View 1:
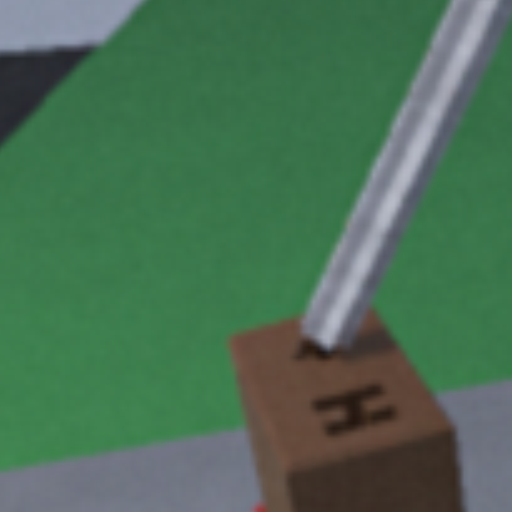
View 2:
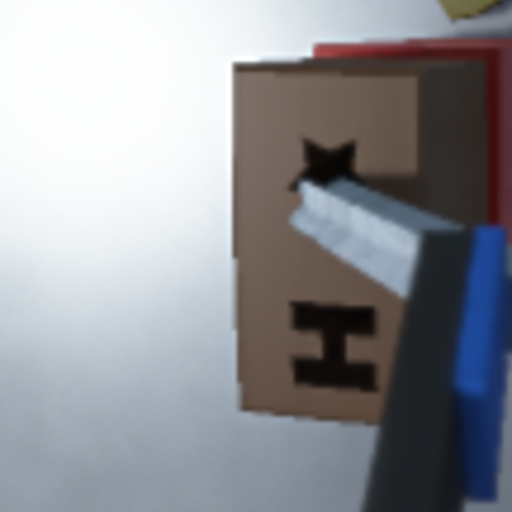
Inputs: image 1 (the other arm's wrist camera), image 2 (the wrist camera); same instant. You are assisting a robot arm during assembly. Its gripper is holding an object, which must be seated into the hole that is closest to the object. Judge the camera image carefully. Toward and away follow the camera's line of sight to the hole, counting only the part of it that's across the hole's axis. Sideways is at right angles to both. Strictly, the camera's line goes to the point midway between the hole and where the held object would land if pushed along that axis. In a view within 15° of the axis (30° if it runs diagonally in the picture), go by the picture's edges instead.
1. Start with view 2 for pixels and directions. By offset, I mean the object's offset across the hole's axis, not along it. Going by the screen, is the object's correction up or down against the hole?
The correction is up on the screen.
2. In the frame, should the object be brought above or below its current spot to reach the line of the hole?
Above
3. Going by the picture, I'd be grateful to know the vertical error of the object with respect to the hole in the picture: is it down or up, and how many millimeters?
Down, 3.4 mm
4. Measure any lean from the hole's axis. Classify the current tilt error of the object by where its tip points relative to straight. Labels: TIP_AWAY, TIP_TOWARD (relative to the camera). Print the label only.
TIP_AWAY
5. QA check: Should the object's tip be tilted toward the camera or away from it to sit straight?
The tip should be tilted 32.2° toward the camera.
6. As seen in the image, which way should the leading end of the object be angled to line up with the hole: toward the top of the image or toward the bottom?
bottom
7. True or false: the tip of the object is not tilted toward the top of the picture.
False
